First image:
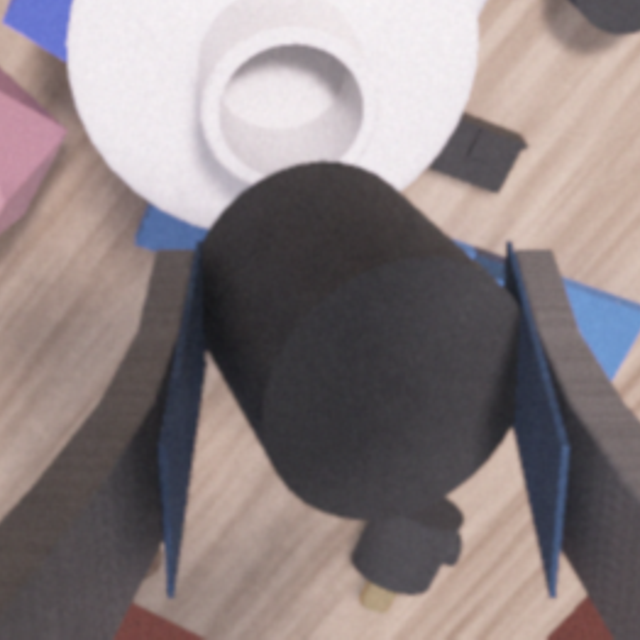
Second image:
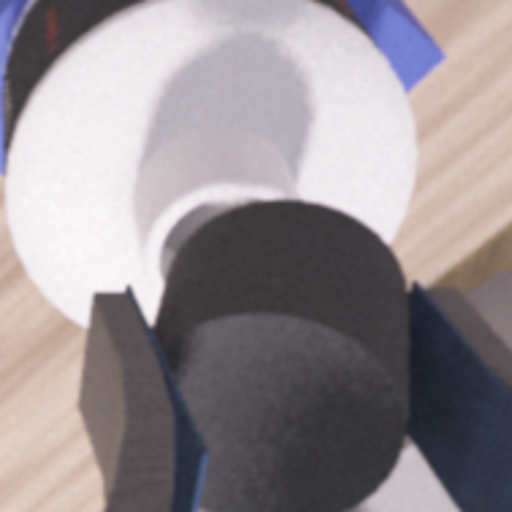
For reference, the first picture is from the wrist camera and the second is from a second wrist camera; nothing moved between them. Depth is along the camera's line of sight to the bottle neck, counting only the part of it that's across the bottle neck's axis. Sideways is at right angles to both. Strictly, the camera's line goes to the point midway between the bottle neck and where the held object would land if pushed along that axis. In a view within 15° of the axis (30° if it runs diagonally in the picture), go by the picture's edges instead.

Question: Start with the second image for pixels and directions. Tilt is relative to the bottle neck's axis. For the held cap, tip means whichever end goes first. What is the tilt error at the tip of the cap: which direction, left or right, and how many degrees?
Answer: Right, 14°
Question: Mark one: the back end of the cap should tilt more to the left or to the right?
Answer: right
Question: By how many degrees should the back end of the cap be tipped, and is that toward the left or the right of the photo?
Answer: 14°, toward the right.
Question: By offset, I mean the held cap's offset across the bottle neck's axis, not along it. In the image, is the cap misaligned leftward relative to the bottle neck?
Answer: No
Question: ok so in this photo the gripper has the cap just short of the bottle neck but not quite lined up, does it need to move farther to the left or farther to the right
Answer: farther to the left
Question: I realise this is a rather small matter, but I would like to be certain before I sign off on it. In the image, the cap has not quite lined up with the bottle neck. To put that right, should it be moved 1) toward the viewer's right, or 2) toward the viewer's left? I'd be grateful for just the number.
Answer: 2
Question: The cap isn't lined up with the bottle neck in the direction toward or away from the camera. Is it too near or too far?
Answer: Too near
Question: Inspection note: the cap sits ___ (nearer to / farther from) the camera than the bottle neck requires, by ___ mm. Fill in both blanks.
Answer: Nearer to, 8.2 mm
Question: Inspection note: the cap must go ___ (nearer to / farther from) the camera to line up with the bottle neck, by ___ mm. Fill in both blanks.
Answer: Farther from, 8.2 mm
